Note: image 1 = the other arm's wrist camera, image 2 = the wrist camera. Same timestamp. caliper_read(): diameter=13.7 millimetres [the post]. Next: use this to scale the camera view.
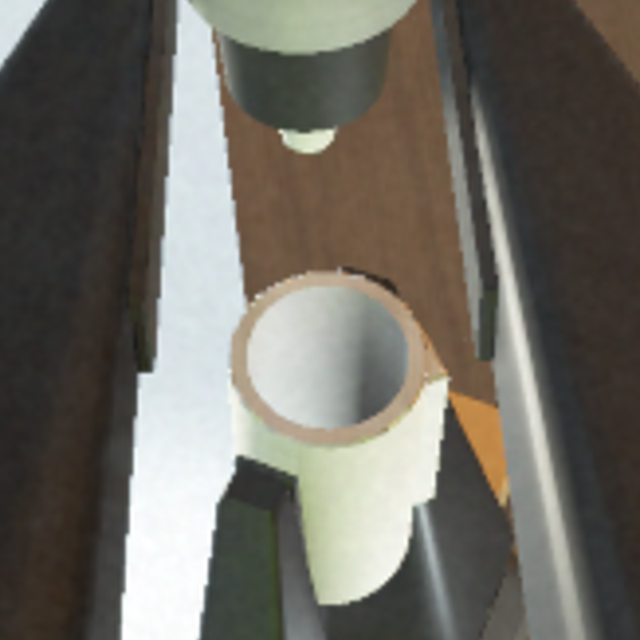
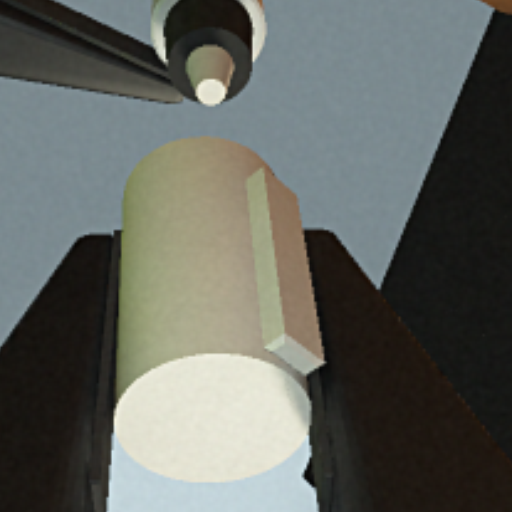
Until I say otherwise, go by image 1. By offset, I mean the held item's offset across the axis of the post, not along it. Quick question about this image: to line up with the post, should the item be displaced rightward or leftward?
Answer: It should be displaced leftward.
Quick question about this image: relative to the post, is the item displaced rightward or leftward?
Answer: It's displaced rightward.
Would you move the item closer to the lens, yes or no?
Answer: No
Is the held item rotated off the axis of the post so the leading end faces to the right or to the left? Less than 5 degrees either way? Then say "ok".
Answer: ok
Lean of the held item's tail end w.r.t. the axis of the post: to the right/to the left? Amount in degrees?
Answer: Left, 1 degree
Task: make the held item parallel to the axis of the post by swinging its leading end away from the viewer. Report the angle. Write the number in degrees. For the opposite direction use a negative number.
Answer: +2
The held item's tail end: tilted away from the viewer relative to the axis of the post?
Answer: Yes
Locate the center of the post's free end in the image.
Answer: (308, 132)
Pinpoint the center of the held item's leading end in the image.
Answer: (328, 354)
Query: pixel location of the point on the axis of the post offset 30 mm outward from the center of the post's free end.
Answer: (315, 341)
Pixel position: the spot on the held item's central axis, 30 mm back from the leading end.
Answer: (324, 505)
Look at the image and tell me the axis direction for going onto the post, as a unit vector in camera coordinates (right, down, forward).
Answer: [-0.01, -0.71, -0.71]
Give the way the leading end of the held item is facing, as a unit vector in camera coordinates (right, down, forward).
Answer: [0.01, -0.69, -0.73]
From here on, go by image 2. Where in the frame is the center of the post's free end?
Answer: (211, 92)
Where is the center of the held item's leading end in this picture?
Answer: (201, 200)
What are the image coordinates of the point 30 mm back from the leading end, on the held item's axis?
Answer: (212, 393)
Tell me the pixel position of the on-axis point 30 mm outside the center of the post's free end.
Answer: (216, 221)
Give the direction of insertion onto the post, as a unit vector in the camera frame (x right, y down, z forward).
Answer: [-0.04, -0.65, 0.76]
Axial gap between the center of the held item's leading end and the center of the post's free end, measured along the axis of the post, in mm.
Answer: 28.6 mm
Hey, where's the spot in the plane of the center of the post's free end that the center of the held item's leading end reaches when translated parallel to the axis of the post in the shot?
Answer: (198, 79)
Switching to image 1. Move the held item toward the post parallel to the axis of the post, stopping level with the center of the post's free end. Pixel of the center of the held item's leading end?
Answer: (323, 155)
